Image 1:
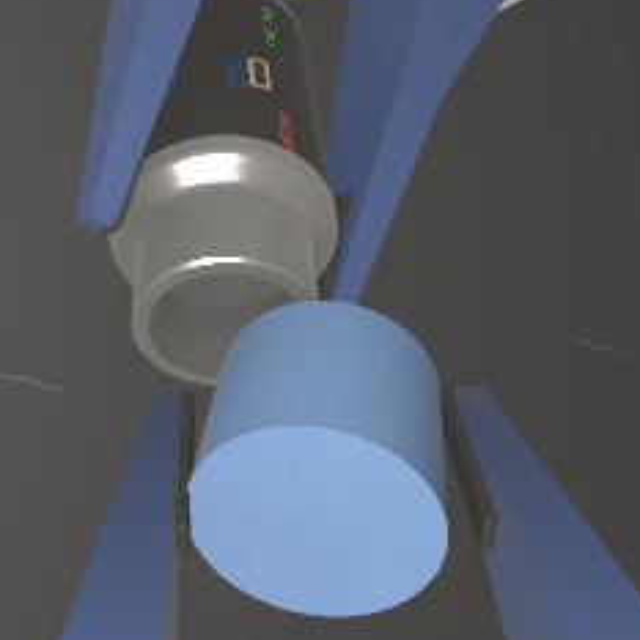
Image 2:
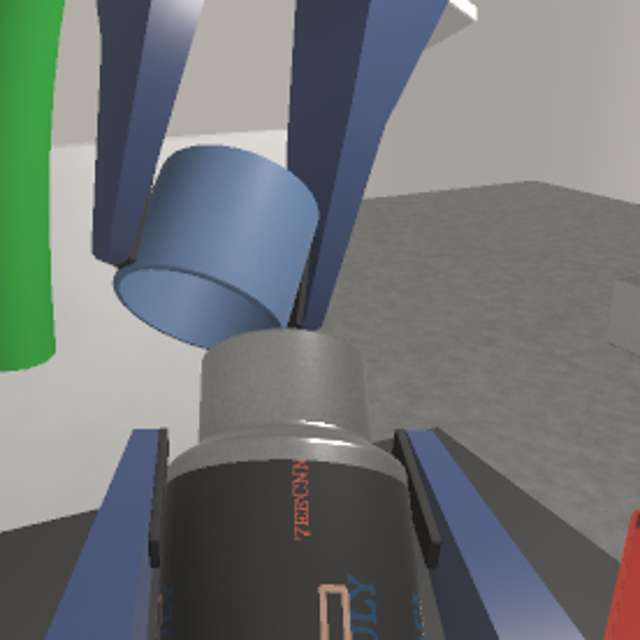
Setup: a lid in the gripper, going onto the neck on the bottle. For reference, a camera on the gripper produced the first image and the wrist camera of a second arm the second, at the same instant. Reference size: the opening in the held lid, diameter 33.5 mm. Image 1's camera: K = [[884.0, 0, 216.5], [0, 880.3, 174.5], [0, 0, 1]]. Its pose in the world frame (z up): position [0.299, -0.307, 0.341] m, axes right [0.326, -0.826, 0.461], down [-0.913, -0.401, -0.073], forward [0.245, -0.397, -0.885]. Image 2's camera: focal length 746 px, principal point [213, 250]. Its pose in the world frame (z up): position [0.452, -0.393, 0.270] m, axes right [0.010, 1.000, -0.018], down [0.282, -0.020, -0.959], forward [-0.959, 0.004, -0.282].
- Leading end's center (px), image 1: [328, 389]
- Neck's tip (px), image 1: [226, 328]
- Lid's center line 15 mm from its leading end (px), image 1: [321, 453]
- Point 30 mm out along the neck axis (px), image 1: [231, 483]
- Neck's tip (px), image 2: [282, 362]
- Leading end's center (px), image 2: [196, 313]
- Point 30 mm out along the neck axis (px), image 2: [279, 239]
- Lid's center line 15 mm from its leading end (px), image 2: [218, 252]
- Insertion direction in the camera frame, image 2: [-0.03, 0.84, -0.53]
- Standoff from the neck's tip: 8.4 mm
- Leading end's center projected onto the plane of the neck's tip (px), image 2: [194, 351]
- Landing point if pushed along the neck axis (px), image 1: [323, 351]

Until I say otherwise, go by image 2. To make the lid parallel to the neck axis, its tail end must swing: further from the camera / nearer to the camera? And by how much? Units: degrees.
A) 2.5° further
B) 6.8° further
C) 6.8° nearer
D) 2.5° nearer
A

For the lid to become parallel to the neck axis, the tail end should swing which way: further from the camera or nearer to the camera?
Further

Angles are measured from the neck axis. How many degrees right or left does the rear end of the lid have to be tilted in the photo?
16.1° left.

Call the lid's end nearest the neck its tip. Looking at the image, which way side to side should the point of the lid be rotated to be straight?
Right

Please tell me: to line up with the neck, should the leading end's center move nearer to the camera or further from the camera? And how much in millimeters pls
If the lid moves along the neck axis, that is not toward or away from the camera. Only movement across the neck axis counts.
4.7 mm further

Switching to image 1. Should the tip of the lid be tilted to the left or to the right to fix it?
The tip should be tilted to the left.

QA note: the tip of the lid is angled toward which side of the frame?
Right
